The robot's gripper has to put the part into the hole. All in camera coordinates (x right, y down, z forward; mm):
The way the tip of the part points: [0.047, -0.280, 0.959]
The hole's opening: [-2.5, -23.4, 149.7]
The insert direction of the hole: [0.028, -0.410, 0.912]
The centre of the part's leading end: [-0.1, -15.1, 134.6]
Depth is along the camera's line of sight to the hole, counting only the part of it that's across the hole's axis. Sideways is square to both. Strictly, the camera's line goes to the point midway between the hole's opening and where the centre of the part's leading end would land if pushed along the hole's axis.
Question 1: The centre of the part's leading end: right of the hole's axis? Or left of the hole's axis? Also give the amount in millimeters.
right, 3.1 mm

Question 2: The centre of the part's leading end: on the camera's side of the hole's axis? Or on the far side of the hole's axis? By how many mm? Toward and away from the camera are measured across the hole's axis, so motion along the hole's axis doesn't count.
far side, 1.0 mm

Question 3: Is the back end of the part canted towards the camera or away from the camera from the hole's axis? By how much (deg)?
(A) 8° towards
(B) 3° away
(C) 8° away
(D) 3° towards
A

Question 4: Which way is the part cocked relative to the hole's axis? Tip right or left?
right
